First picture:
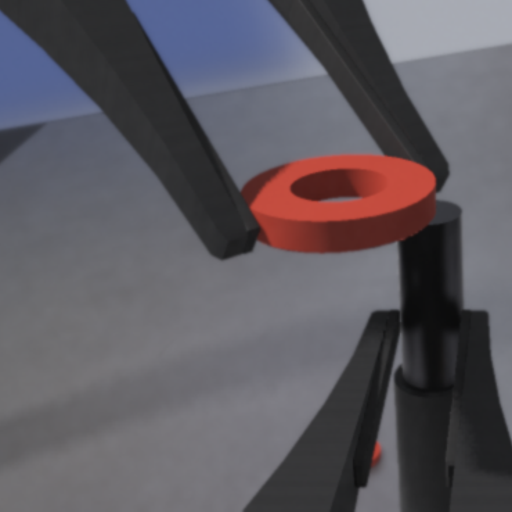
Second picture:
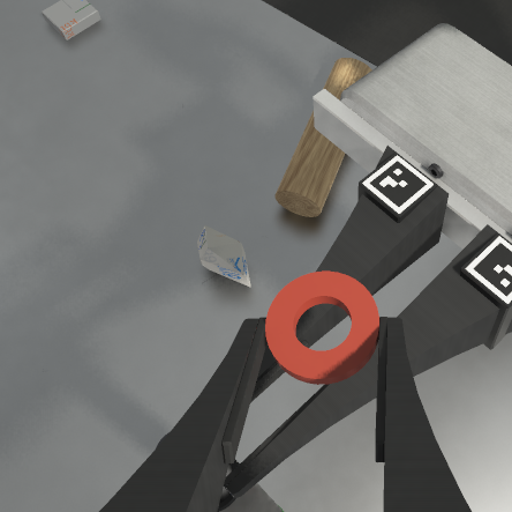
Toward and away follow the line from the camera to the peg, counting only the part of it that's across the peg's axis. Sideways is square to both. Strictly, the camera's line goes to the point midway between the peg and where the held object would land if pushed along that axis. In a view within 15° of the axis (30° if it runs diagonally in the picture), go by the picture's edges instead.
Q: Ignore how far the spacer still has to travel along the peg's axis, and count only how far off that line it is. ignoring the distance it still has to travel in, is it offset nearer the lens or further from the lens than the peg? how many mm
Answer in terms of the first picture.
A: nearer the lens, 37.1 mm
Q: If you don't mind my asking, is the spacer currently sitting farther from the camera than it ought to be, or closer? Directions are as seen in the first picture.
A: closer
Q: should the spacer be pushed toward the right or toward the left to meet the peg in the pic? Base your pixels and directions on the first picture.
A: toward the right
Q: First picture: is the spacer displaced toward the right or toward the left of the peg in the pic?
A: toward the left
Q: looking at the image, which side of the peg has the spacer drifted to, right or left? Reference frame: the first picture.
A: left
